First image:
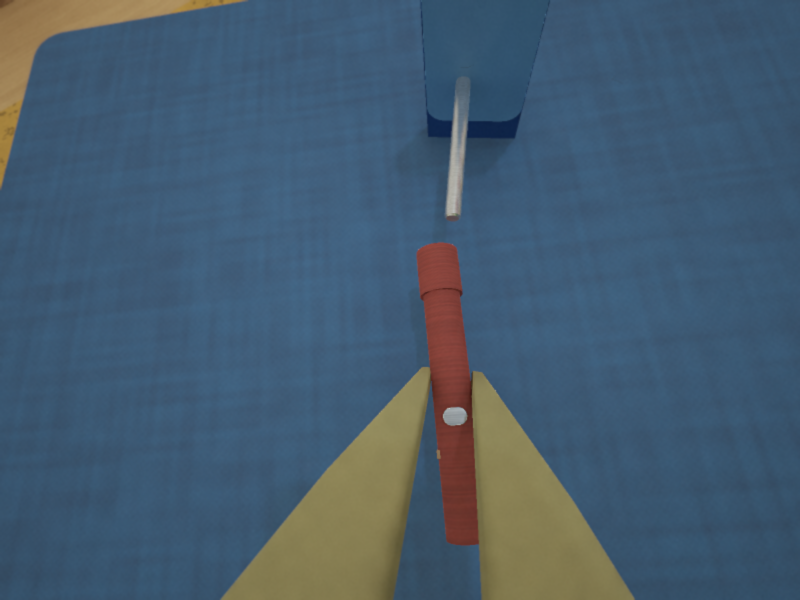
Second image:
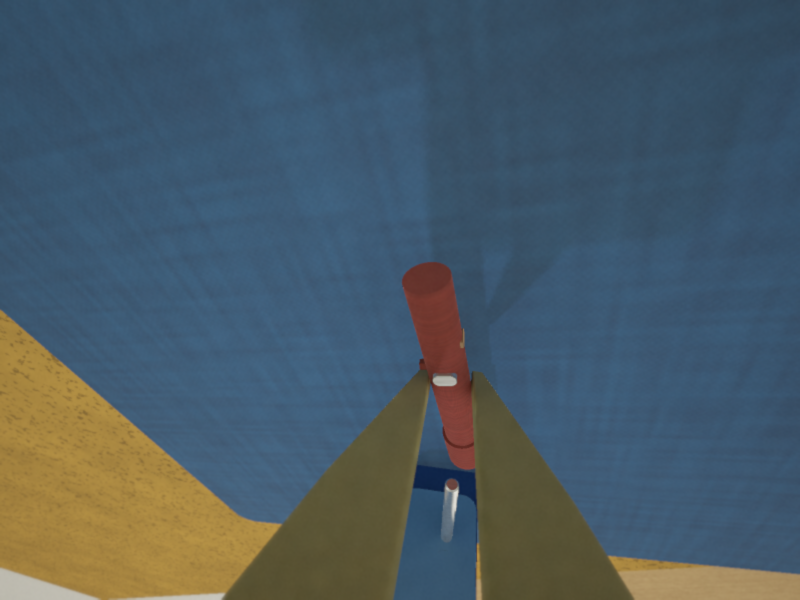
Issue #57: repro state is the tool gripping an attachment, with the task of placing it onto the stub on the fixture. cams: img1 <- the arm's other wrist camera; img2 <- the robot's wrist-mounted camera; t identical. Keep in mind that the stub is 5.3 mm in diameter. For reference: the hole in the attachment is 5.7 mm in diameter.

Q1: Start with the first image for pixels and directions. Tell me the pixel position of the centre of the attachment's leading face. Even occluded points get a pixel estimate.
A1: (436, 251)

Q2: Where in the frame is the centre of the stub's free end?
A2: (452, 218)

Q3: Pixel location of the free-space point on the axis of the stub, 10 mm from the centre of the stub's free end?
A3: (450, 247)

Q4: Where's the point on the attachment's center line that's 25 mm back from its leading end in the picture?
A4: (444, 322)

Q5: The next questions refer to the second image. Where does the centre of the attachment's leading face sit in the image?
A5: (467, 451)

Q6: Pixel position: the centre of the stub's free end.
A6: (452, 484)

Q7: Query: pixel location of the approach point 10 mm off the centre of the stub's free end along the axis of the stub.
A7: (453, 472)

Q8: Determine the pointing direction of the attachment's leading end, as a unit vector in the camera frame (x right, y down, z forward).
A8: [0.22, 0.73, 0.65]

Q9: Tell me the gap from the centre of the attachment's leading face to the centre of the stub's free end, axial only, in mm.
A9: 7.7

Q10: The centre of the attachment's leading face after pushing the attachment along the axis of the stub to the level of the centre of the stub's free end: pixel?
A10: (465, 461)

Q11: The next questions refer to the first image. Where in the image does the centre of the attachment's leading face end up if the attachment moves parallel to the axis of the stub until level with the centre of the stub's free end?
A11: (438, 231)

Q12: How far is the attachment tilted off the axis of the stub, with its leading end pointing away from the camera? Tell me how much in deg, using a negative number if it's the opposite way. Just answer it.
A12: 3

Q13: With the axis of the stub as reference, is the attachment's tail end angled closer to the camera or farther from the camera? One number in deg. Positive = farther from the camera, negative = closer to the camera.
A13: -3

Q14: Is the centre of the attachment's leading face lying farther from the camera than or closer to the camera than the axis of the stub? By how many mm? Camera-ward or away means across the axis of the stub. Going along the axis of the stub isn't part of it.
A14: 9.9 mm farther

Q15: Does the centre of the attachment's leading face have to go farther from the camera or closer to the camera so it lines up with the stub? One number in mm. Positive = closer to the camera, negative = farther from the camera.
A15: 9.9

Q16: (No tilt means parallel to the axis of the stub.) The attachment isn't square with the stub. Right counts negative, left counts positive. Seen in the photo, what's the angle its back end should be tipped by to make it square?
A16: 10°

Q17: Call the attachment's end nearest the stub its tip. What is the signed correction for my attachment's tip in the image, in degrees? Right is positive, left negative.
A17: 10°
